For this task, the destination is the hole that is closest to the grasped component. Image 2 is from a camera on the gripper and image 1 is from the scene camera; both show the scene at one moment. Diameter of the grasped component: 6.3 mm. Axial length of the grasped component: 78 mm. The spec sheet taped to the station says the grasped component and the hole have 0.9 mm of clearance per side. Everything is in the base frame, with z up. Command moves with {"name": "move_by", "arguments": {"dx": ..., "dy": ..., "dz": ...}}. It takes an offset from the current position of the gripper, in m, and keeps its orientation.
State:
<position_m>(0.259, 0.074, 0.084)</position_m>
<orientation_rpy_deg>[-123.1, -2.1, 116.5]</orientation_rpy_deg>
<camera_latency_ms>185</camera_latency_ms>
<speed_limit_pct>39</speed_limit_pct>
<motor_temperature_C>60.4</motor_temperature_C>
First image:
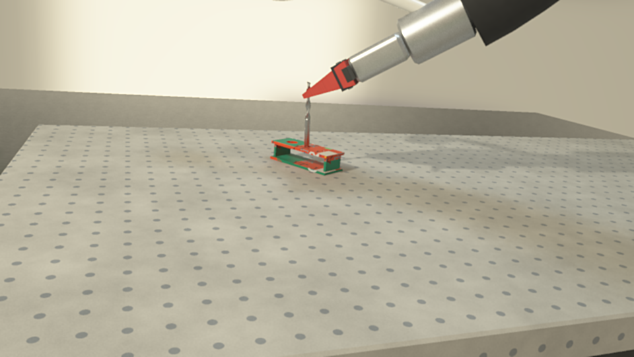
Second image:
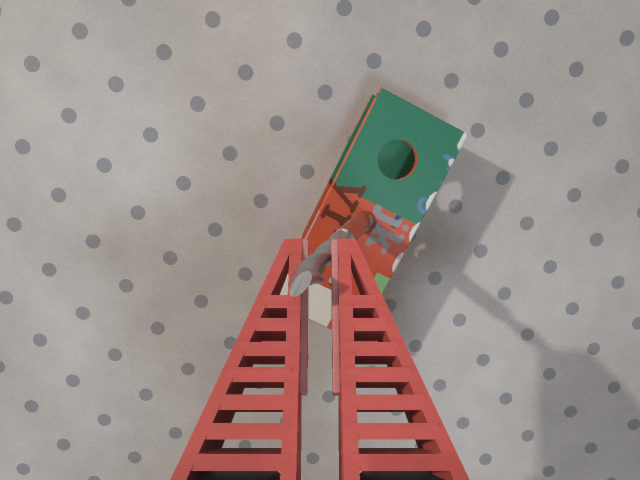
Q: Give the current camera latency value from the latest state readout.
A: 185 ms
